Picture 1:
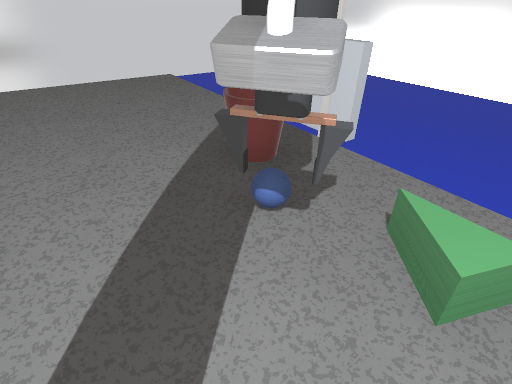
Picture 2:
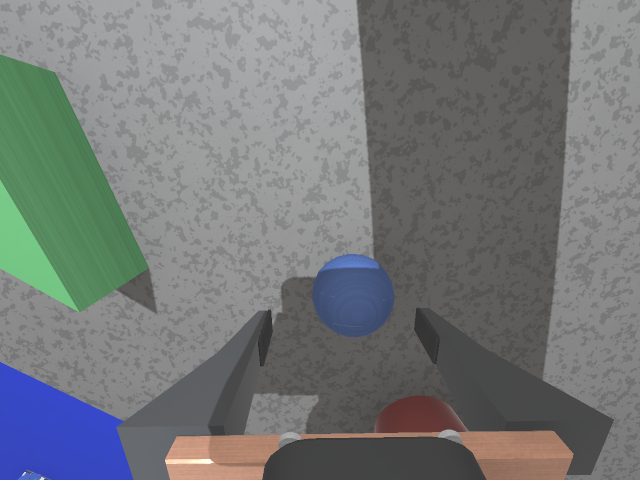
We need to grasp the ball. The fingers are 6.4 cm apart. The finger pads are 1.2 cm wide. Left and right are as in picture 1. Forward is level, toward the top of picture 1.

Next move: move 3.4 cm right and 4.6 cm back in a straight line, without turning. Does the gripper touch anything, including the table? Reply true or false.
true
